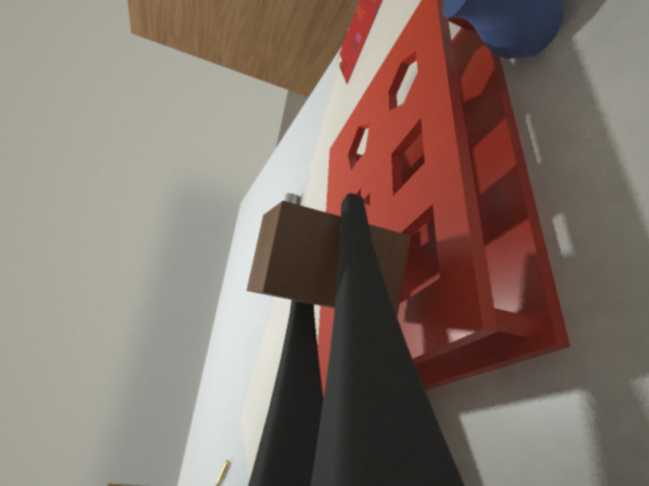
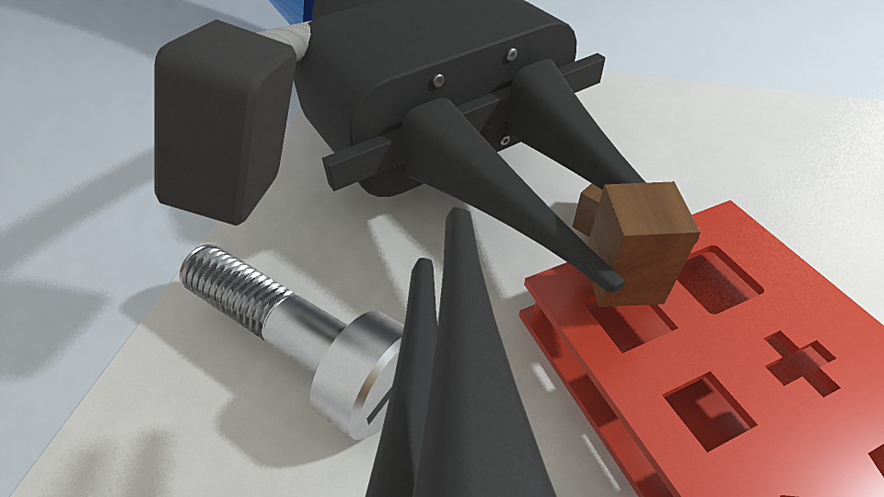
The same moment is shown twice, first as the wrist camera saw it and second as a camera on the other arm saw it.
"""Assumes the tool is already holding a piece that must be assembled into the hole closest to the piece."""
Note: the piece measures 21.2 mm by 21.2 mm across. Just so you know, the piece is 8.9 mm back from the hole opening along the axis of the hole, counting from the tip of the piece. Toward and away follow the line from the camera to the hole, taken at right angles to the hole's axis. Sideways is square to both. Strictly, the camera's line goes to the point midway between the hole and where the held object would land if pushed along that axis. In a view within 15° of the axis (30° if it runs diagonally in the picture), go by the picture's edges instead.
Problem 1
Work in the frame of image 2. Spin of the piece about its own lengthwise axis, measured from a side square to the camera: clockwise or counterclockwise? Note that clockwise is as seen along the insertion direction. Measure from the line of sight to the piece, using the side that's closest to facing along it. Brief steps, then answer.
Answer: Across its tip, its midline runs from [591, 281] to [653, 278]
Square to the camera, that would run from [591, 269] to [654, 291]
So it's rolled about 30° counterclockwise
=> Counterclockwise

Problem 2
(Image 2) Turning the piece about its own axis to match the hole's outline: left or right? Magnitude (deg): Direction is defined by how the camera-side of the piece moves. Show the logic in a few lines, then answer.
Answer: Across its tip, its midline runs from [591, 281] to [653, 278]
Matched to the hole, that would run from [596, 290] to [647, 269]
So it's rolled about 22° left
=> 22° right

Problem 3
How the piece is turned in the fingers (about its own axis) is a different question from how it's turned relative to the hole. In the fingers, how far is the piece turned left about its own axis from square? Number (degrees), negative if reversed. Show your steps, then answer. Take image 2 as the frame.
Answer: Across its tip, its midline runs from [591, 281] to [653, 278]
Square in the fingers, that would run from [599, 294] to [644, 266]
So it's rolled about 30° left
=> 30

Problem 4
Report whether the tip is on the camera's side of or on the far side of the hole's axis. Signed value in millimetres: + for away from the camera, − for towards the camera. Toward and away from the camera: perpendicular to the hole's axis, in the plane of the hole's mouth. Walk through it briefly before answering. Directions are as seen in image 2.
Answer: Image 2: tip at [622, 280], hole at [628, 314]
Image 1: tip at [384, 277], hole at [412, 257]
Let g be the gap along the axis, d the offset away from image 2's camera, and s the offset to the right in image 2
s ≈ -6.1 mm
In image 2 it looks 9.6 mm out along the axis: 0.62 g + 0.78 d + 0.02 s = 9.6
In image 1 it looks 7.2 mm across the axis (down is positive): 0.93 d - 0.36 s = 7.2
Solving: g = 8.9 mm, d = 5.4 mm
=> 5.4
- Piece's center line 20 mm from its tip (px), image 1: [315, 261]
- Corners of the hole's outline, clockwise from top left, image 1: [391, 241], [432, 203], [439, 277], [393, 307]
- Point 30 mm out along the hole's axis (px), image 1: [314, 232]
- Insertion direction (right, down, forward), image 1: [0.92, 0.23, 0.31]
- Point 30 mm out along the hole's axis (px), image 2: [654, 256]
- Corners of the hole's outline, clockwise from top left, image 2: [581, 300], [634, 279], [678, 328], [622, 353]
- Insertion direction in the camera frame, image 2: [0.02, 0.66, 0.75]
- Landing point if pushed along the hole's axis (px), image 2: [616, 295]
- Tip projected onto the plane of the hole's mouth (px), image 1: [412, 284]
